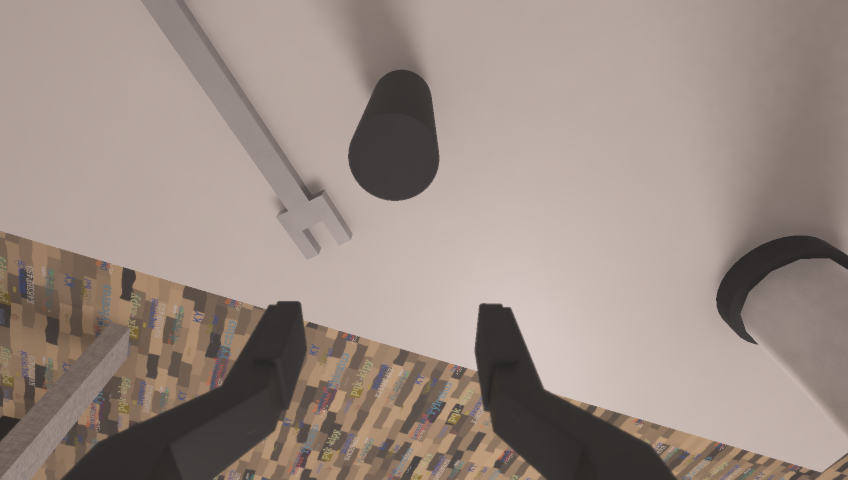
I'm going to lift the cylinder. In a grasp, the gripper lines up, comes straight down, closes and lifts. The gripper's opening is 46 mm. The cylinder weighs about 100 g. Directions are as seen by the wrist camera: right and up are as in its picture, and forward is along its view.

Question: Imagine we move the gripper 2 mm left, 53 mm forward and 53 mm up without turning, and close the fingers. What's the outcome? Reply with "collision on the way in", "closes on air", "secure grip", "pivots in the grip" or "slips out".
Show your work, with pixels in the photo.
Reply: Open fingertips: [336, 162] and [455, 164]
Their height above the table: 118 mm
Way in: clear.
Between the pads: nothing. They close 7 mm short of it.
Answer: closes on air
